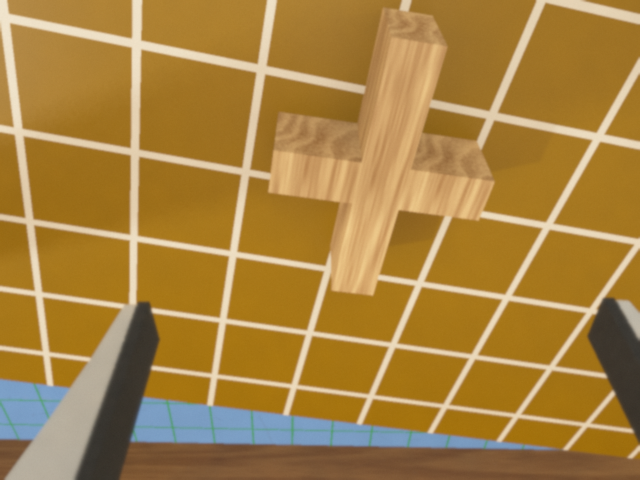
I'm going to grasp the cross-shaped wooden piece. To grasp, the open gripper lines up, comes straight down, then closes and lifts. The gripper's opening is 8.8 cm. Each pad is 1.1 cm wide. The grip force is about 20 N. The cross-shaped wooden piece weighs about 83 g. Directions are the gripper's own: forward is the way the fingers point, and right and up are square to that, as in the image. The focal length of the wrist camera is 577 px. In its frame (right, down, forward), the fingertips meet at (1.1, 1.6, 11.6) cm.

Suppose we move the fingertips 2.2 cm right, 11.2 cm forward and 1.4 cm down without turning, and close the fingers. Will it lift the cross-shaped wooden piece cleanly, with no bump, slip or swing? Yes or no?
No

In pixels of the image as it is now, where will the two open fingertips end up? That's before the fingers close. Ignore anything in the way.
(290, 124) and (528, 122)

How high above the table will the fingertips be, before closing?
4.5 cm

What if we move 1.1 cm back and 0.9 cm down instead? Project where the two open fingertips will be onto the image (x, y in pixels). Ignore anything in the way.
(152, 394) and (603, 391)
